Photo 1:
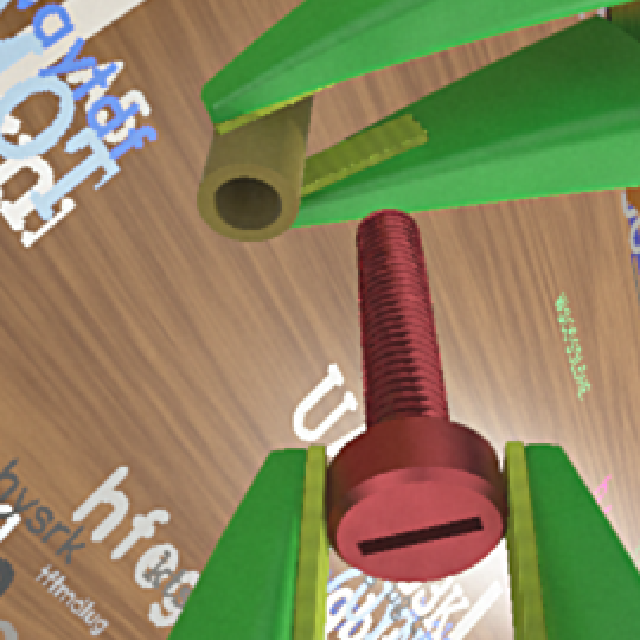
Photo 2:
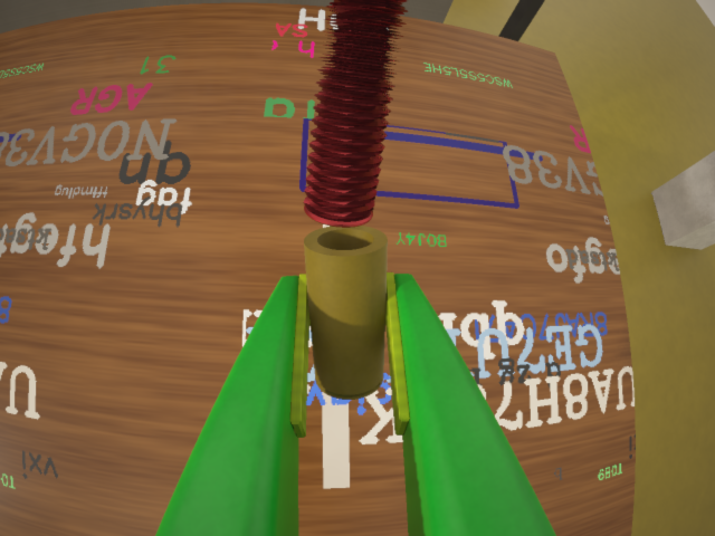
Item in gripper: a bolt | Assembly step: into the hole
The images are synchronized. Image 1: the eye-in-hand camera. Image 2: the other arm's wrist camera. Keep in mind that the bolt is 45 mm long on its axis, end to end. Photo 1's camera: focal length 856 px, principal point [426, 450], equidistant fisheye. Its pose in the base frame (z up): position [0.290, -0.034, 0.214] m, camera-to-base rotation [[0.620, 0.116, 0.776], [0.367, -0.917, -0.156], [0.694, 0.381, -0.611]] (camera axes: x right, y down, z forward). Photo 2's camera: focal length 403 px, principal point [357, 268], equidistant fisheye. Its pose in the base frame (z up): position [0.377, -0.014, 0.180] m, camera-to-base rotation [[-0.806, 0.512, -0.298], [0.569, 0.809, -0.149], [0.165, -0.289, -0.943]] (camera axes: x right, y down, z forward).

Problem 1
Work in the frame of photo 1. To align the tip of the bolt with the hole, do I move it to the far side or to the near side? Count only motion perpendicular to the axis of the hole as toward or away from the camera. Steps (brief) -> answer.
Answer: Photo 1: tip at [387, 234], hole at [247, 204]
Photo 2: tip at [338, 213], hole at [345, 238]
Let g be the gap along the axis, d the offset away from photo 1's camera, and s the offset to the right in photo 1
s ≈ 18.1 mm
In photo 1 it looks 0.5 mm out along the axis: 0.65 g + 0.75 d - 0.09 s = 0.5
In photo 2 it looks 2.9 mm out along the axis: 0.93 g + 0.14 d - 0.35 s = 2.9
Solving: g = 10.9 mm, d = -6.6 mm
=> Far side

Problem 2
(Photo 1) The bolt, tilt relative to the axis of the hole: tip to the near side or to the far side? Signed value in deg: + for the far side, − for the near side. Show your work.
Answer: Tip at [387, 234]
30 mm back along its center line: [405, 406]
If it were straight, that would be at [386, 440]
The difference has a component of 32.0 px to the near side
At about 6.18 px/mm, that's 32.0 / 6.18 = 5.2 mm
Its rear end leans asin(5.2 / 30) = 10° that way, so its tip points to the far side
=> 10

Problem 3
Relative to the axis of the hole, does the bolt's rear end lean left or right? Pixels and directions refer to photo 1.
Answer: Right

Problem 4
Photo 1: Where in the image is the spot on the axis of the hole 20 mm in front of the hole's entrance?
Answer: [227, 313]

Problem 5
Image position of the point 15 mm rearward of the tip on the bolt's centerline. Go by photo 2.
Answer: [356, 77]

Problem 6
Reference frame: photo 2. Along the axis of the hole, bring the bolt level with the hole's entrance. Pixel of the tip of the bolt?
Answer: [340, 297]

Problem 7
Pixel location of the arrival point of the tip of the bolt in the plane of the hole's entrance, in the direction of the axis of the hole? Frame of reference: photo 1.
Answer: [388, 179]

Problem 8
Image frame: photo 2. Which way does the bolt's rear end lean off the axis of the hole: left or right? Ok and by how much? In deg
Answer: 8° right

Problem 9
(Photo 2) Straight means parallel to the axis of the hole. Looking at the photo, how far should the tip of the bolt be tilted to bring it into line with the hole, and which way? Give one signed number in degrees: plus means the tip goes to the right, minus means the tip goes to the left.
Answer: 8°

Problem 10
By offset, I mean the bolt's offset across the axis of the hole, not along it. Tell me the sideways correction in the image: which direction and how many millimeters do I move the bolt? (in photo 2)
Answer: Right, 0.9 mm
